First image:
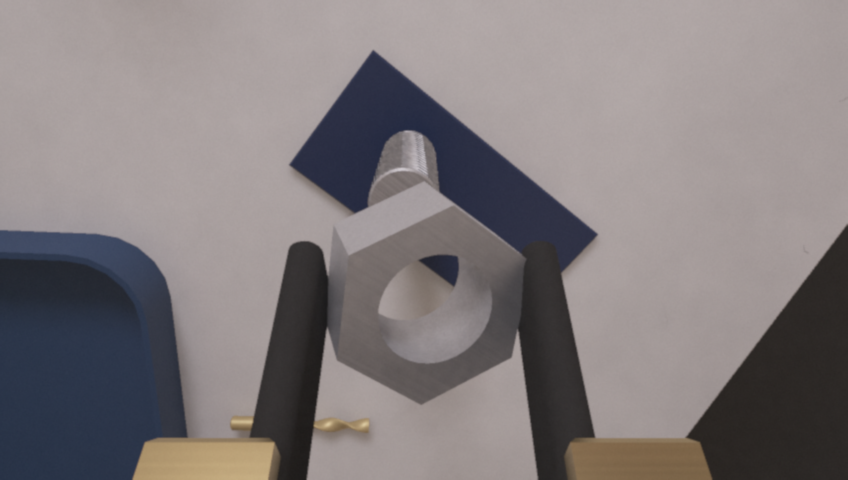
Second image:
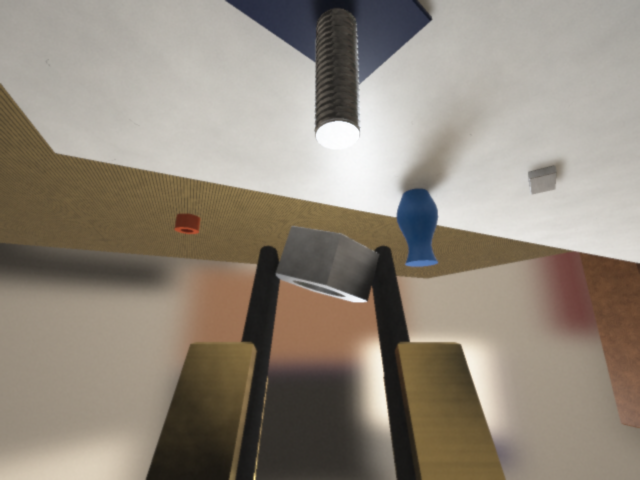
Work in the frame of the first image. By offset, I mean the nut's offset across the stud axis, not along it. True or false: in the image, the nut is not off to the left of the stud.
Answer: True

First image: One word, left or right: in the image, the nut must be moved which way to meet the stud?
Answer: left

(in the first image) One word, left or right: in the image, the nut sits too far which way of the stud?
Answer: right

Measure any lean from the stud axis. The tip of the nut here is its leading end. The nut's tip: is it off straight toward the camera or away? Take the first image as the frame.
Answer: Away, by 2°.

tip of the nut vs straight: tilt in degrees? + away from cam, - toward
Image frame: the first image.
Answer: +2°

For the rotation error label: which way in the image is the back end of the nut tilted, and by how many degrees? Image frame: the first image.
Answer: Right, 16°

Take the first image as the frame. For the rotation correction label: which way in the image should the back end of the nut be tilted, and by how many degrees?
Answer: Left, 16°
